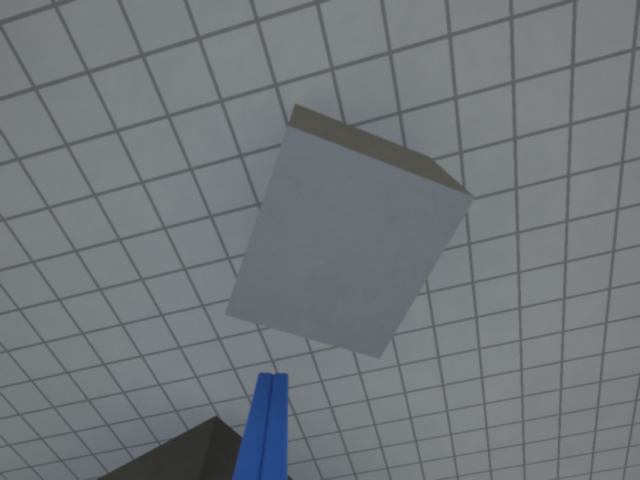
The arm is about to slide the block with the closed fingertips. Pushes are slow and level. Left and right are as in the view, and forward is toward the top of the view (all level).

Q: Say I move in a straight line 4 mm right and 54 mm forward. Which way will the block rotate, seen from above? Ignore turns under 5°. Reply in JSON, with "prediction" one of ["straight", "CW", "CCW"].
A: {"prediction": "CW"}
